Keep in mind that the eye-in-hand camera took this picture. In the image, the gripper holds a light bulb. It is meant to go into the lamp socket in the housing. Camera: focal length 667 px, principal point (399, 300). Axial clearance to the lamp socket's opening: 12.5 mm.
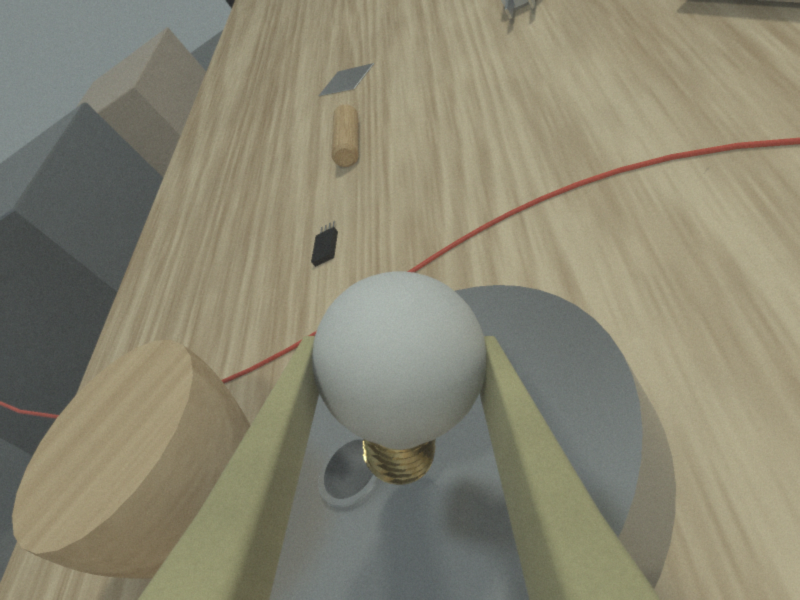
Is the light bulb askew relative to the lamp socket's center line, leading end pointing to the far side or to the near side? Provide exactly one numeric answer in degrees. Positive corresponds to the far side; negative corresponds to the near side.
25

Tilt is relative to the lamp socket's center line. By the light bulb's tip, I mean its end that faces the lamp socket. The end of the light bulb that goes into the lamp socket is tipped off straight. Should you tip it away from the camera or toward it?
toward

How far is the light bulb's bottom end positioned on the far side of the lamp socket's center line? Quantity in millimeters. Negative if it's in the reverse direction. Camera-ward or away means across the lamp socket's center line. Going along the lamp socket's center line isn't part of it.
-23.4

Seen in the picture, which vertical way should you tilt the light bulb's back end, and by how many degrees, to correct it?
Down, 21°

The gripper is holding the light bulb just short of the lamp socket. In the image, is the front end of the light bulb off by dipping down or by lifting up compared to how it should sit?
down
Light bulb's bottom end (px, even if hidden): (399, 454)
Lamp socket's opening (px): (350, 468)
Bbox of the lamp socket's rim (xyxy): [323, 439, 377, 498]
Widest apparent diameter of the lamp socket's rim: 66 px
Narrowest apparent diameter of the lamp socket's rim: 44 px
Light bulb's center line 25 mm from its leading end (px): (399, 394)
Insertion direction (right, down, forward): [0.53, 0.61, 0.59]
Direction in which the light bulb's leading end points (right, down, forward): [0.00, 0.68, 0.74]
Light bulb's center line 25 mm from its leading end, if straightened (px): (338, 399)
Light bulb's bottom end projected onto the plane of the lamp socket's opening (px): (425, 477)
